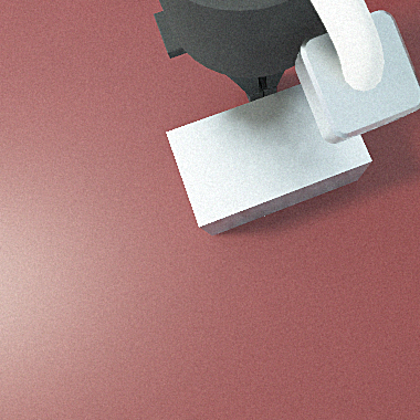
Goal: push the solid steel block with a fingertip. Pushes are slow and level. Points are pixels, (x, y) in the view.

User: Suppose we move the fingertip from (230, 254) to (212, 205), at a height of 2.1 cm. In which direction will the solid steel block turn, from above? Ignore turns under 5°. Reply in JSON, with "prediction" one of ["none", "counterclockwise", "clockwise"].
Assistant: {"prediction": "clockwise"}
